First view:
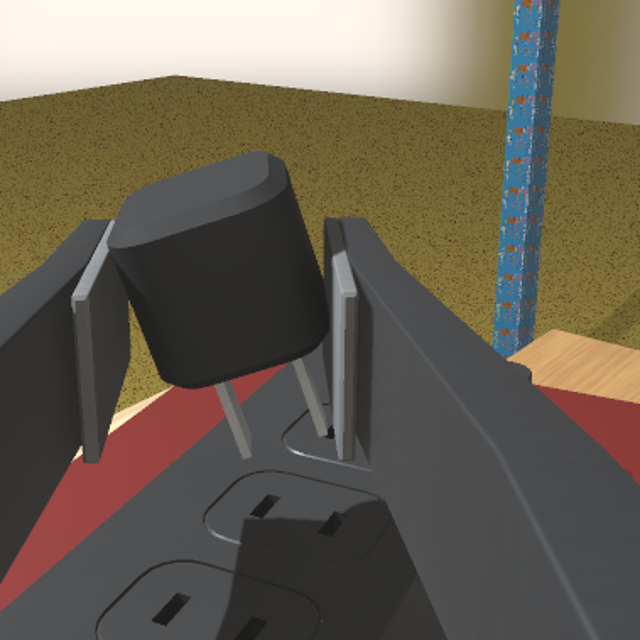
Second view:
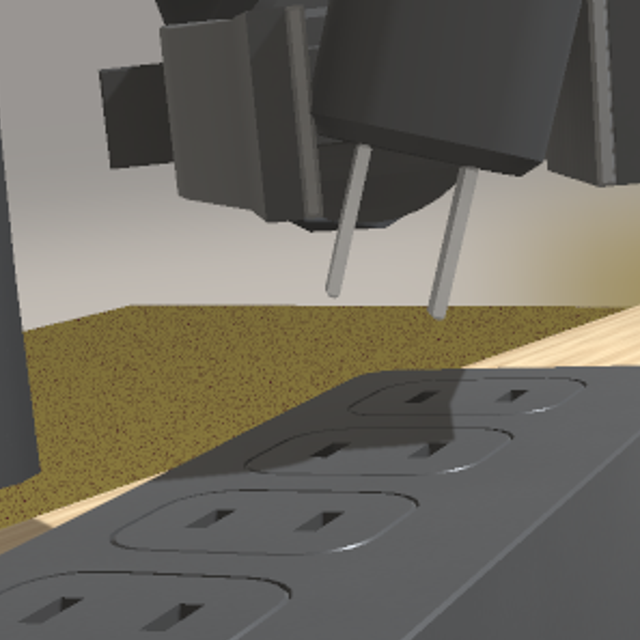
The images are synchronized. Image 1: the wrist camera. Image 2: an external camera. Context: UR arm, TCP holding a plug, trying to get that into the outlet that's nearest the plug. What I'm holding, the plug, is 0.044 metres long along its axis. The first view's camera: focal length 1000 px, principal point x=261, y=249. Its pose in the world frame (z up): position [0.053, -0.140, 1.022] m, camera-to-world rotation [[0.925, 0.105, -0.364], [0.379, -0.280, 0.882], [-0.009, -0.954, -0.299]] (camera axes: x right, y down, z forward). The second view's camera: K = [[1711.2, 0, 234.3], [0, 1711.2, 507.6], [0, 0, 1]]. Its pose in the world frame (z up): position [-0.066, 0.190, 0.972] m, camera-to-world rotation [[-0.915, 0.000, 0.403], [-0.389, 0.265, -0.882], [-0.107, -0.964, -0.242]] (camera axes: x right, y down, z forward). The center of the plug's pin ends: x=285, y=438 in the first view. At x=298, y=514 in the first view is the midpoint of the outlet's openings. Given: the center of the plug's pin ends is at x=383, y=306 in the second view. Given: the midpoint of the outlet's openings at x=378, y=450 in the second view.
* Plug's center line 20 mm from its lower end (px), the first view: x=246, y=331
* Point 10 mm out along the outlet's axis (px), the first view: x=298, y=462
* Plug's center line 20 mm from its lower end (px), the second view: x=420, y=138
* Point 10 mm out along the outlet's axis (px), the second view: x=370, y=368
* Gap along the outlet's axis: 16.6 mm
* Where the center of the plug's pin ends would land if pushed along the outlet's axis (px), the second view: x=394, y=441
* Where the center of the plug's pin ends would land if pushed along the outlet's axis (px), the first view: x=285, y=527

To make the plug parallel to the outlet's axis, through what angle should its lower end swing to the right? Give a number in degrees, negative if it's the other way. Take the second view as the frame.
18

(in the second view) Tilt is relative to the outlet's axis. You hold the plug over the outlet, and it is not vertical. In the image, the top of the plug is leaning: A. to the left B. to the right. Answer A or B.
B

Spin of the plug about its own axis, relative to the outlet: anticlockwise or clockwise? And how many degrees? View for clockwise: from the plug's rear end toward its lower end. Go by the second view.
27° anticlockwise

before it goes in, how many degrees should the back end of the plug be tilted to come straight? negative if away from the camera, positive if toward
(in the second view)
+3°

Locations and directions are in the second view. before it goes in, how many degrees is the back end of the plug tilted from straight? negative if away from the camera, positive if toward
-3°

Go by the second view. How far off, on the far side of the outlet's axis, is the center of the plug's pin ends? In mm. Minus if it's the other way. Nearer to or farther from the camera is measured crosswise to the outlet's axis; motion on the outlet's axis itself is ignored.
4.1

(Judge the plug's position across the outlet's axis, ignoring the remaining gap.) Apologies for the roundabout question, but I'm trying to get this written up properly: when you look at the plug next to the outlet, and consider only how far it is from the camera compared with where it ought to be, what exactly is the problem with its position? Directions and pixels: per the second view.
It's too far from the camera
